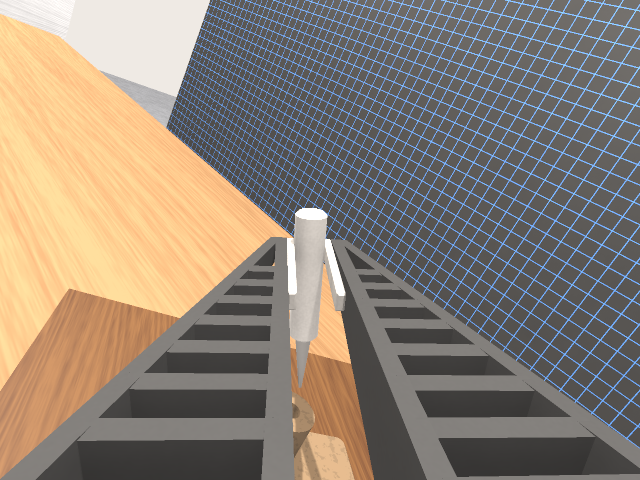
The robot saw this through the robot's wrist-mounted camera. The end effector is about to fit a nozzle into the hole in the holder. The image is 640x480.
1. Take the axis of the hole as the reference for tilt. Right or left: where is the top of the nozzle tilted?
left
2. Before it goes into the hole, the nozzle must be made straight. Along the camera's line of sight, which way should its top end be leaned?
Away from the camera
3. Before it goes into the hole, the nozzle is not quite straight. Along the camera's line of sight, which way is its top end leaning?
Toward the camera
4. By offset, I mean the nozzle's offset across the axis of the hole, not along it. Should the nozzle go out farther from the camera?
No
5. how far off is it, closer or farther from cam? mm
farther, 9 mm
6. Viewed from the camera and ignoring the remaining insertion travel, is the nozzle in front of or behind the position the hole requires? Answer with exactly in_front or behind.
behind
